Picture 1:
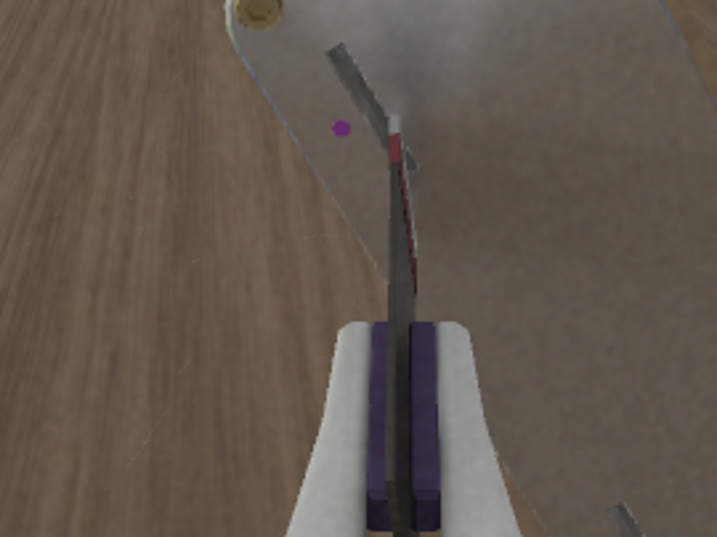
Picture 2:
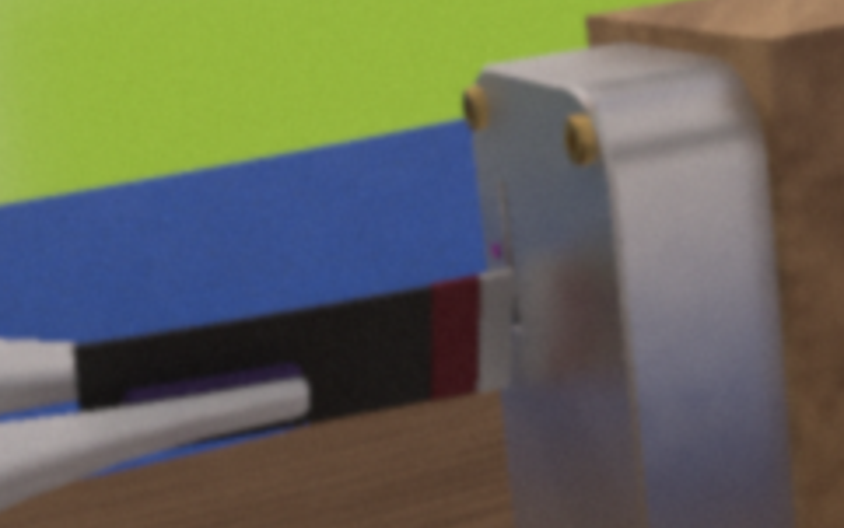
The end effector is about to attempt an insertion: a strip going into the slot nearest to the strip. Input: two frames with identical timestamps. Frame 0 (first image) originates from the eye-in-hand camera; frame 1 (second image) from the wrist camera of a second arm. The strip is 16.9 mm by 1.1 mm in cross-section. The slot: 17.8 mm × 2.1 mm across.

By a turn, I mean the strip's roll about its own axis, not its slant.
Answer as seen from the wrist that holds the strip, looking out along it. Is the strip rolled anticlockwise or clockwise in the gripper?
anticlockwise
